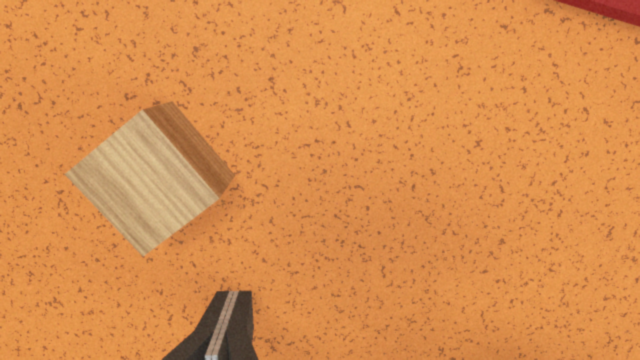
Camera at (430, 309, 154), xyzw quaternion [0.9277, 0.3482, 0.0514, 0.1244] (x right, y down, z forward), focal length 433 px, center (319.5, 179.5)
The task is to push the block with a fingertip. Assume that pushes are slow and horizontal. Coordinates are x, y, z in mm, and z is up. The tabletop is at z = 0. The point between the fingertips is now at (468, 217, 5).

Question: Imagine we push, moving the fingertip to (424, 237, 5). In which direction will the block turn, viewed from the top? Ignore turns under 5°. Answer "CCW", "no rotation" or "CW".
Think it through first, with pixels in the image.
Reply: The push goes from (235, 309) to (173, 202).
In the image, it goes mostly up.
The center of mass is at (158, 175). Projected to the push's height, it's at (167, 168).
The push's line passes left of the center of mass.
Pushing up, left of the center of mass, turns it clockwise.
Answer: CW

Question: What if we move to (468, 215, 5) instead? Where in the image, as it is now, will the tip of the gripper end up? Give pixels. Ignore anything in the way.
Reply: (232, 313)
